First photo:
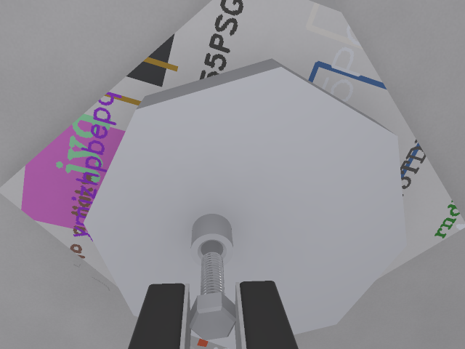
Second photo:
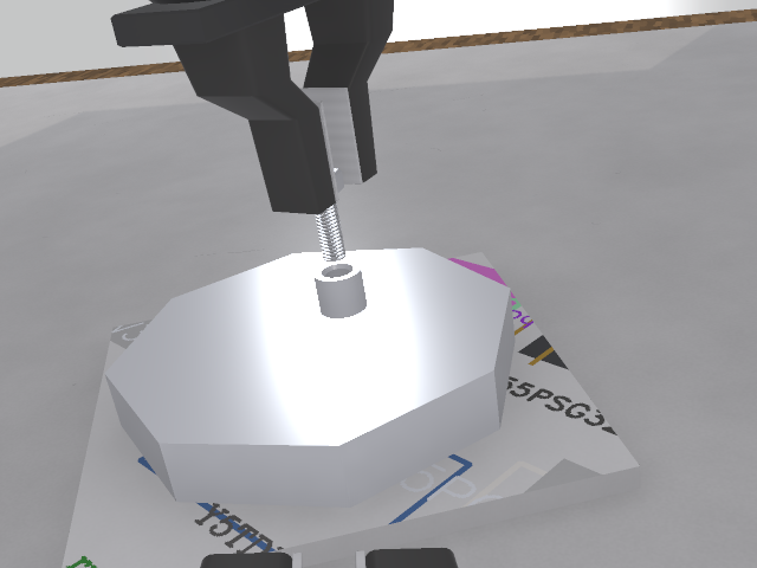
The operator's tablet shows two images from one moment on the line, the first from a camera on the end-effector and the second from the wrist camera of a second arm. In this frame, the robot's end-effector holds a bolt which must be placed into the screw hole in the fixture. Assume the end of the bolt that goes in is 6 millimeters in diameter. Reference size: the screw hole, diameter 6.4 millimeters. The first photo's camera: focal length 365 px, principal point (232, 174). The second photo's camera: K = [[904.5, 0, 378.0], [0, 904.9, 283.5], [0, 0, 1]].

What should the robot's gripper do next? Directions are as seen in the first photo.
It's lined up and straight, so push it straight in.
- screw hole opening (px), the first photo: (212, 251)
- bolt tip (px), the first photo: (212, 260)
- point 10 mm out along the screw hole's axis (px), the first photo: (212, 275)
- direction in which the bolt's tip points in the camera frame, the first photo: [-0.06, -0.42, 0.90]
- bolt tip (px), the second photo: (334, 257)
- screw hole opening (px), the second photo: (337, 270)
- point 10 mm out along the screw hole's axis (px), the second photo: (330, 234)
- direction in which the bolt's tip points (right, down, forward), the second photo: [0.14, 0.89, 0.43]
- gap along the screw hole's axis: 3.7 mm
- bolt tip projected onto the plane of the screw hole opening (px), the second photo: (337, 270)
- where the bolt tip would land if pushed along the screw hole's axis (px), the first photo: (212, 251)
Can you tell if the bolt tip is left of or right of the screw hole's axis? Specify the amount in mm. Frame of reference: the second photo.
0.0 mm
